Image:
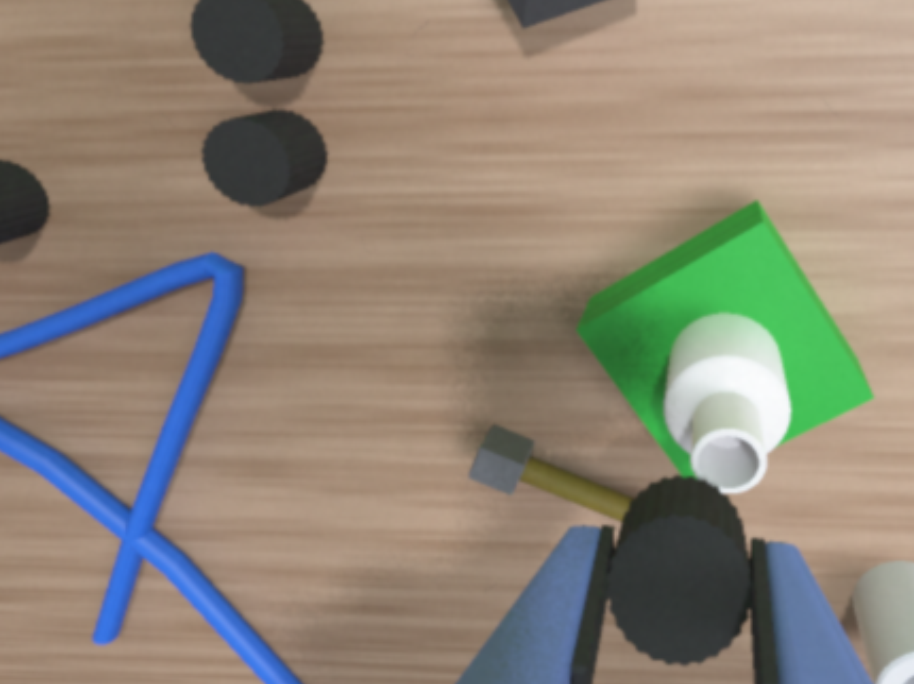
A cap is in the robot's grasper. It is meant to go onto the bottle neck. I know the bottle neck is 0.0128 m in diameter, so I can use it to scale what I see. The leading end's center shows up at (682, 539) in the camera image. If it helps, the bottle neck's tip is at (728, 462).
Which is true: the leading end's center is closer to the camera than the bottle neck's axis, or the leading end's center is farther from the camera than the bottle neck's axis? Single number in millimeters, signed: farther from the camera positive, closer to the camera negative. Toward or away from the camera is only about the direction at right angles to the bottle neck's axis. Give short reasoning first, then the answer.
Leading end at (682, 539), bottle neck at (728, 462)
Gap along the axis ≈ 10.7 mm
Pushed straight on, it lands at (685, 490)
Its miss has a component of 30.1 px farther from the camera
Scale that way ≈ 4.97 px/mm
Offset = 30.1 / 4.97 = 6.1 mm
=> 6.1

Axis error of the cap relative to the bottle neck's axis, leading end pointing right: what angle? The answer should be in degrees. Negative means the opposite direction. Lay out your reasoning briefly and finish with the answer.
Leading end at (682, 539)
10 mm back along its center line: (680, 573)
If it were straight, that would be at (679, 593)
The difference has a component of 0.9 px right
At about 7.07 px/mm, that's 0.9 / 7.07 = 0.1 mm
Its back end leans asin(0.1 / 10) = 1° that way, so its leading end points left
=> -1

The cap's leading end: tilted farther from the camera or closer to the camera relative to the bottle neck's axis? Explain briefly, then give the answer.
If it were straight, the cap would be seen about 43° from end-on
It's seen about 25° from end-on
Its back end leans 43 - 25 = 18° closer to the camera, so its leading end points farther from the camera
=> farther

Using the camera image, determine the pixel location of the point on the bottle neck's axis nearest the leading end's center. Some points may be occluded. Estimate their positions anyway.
(730, 508)

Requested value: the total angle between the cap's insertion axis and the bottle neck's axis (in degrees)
18 degrees
